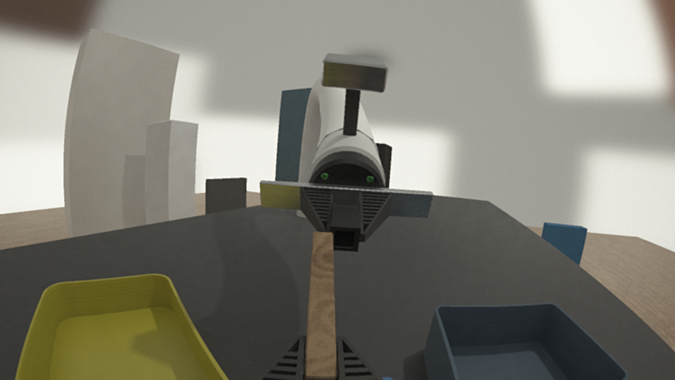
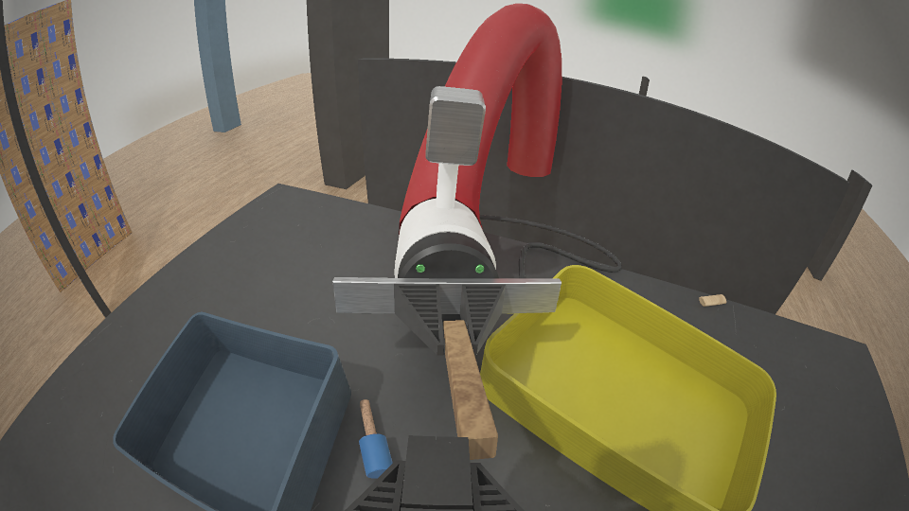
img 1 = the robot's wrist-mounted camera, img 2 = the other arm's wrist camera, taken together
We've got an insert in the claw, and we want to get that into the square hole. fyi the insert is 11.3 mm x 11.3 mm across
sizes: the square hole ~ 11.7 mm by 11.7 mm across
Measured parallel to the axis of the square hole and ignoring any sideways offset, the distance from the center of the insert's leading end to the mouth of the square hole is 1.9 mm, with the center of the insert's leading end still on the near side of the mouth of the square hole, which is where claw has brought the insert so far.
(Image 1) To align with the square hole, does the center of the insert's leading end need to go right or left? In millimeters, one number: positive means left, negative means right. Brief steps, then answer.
Tip at (322, 238), square hole at (344, 239)
Gap along the axis ≈ 1.9 mm
Pushed straight in, it lands at (322, 237)
Its miss has a component of 21.9 px left
Scale that way ≈ 1.7 px/mm
Offset = 21.9 / 1.7 = 12.9 mm
Answer: -12.9

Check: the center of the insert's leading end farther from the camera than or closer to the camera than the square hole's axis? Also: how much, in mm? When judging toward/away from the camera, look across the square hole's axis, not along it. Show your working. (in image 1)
Image 1: tip at (322, 238), square hole at (344, 239)
Image 2: tip at (479, 449), square hole at (438, 454)
Let g be the gap along the axis, d the offset away from image 1's camera, and s the offset to the right in image 1
s ≈ -12.9 mm
In image 1 it looks 0.2 mm out along the axis: 0.59 g + 0.8 d + 0.06 s = 0.2
In image 2 it looks 1.9 mm out along the axis: 0.77 g - 0.63 d - 0.02 s = 1.9
Solving: g = 2.0 mm, d = -0.2 mm
Answer: 0.2 mm closer
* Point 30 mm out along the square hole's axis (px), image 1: (343, 274)
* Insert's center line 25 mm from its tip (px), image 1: (321, 270)
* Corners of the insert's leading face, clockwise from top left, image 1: (314, 232), (331, 232), (330, 245), (313, 244)
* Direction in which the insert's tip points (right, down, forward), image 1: [-0.03, -0.49, 0.87]
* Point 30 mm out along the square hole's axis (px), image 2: (439, 393)
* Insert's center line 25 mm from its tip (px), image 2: (469, 401)
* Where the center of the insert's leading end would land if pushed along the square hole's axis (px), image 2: (480, 453)

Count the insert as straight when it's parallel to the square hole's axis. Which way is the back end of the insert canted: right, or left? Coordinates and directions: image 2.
It's canted left.
